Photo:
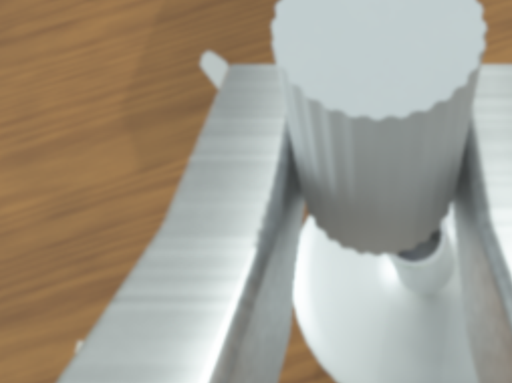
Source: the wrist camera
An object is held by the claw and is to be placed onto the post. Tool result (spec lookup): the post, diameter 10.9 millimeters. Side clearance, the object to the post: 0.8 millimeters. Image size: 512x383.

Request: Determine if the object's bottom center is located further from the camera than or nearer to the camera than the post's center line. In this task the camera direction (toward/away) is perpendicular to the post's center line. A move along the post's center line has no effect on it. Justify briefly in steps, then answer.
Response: Bottom at (378, 182), post at (414, 234)
Gap along the axis ≈ 41.6 mm
Pushed straight on, it lands at (415, 273)
Its miss has a component of 36.6 px nearer to the camera
Scale that way ≈ 6.2 px/mm
Offset = 36.6 / 6.2 = 5.9 mm
Answer: Nearer

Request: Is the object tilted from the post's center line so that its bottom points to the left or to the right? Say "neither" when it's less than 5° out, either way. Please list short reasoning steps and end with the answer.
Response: Bottom at (378, 182)
20 mm back along its center line: (378, 88)
If it were straight, that would be at (346, 105)
The difference has a component of 35.6 px to the right
At about 11.33 px/mm, that's 35.6 / 11.33 = 3.1 mm
Its back end leans asin(3.1 / 20) = 9° that way, so its bottom points to the left
Answer: Left

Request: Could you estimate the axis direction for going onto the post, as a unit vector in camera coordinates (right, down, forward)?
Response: [0.14, 0.44, 0.89]

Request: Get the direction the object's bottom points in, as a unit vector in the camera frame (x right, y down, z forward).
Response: [0.00, 0.51, 0.86]
